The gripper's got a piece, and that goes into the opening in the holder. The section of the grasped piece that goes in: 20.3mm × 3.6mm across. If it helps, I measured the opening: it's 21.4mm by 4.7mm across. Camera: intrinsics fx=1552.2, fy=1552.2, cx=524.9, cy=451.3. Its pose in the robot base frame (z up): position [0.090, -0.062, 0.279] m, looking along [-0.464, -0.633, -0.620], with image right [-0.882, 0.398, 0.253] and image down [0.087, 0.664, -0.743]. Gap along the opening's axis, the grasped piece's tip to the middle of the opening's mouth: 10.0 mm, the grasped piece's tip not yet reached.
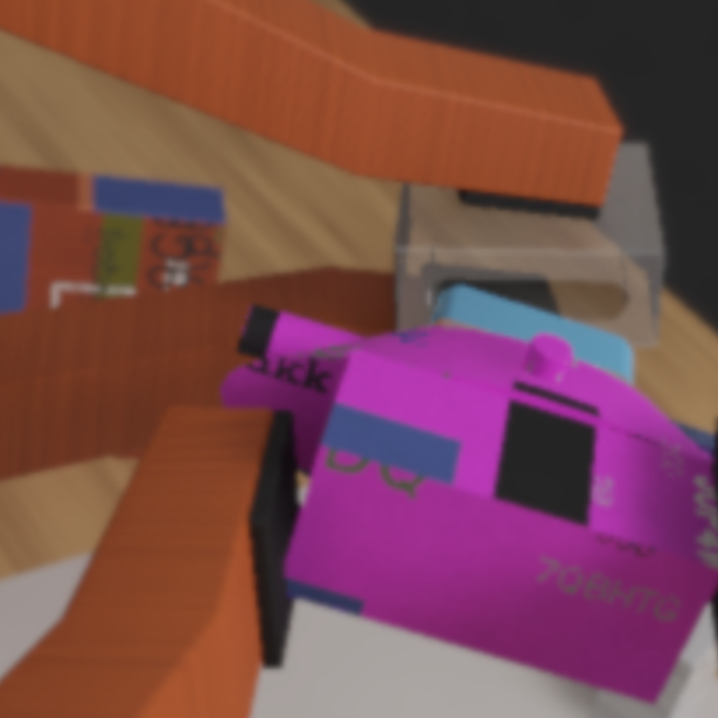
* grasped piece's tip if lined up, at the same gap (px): (528, 347)
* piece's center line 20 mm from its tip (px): (518, 436)
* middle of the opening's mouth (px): (527, 299)

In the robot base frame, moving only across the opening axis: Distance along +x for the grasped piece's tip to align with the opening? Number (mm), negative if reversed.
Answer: 0.2

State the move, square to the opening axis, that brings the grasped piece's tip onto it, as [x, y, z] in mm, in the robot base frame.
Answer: [0.2, 0.2, -2.7]

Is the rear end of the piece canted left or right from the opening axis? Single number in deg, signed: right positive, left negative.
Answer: -5

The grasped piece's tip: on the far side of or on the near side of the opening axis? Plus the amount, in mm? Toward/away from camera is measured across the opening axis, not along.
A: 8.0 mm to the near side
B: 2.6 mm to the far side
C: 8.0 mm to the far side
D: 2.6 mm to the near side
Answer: D

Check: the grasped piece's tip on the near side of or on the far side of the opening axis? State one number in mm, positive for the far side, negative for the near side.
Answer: -2.6
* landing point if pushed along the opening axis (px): (535, 277)

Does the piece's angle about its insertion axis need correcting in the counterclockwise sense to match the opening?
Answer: Yes.

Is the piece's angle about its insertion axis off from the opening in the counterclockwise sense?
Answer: No.

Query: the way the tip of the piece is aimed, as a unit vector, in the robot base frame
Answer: [-0.50, -0.86, -0.07]

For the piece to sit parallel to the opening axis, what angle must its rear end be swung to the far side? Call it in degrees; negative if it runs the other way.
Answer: 0

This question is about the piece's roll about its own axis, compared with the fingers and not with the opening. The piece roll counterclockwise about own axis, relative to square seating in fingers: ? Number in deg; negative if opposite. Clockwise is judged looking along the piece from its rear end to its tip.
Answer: -17
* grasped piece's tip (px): (536, 325)
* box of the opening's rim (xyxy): [428, 278, 627, 320]
